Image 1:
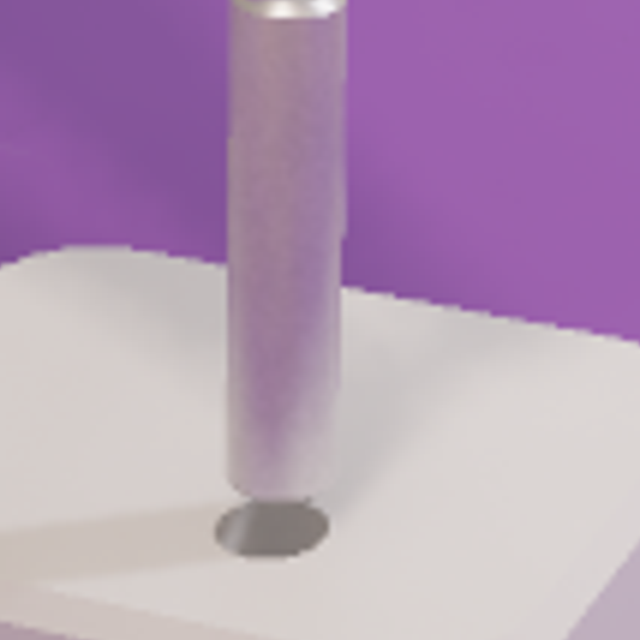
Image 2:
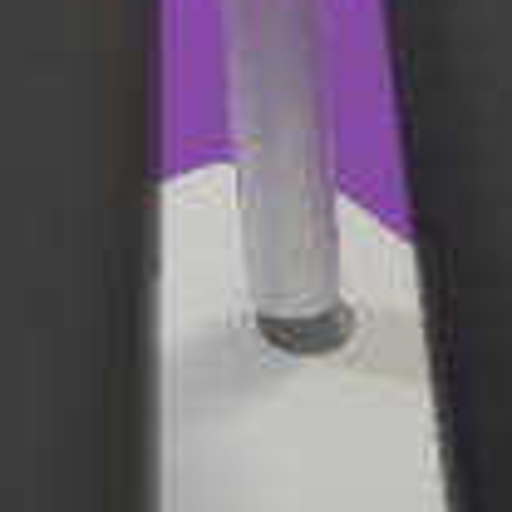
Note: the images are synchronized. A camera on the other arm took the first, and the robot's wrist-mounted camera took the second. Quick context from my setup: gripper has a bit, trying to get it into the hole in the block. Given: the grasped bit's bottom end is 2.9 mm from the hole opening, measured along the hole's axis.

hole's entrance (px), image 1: [271, 528]
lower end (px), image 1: [281, 483]
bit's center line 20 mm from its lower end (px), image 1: [285, 207]
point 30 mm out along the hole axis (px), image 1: [252, 118]
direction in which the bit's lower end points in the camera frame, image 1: [-0.03, 0.97, 0.26]
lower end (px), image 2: [293, 293]
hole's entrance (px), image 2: [306, 320]
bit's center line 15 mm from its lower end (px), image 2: [282, 131]
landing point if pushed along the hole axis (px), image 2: [293, 324]
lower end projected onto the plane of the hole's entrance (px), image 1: [282, 522]

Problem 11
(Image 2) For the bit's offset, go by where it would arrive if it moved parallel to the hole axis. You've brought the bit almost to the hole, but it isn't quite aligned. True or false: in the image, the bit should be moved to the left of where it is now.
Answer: False

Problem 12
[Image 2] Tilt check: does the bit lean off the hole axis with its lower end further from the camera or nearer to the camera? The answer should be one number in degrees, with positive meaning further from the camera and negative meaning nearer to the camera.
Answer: 0
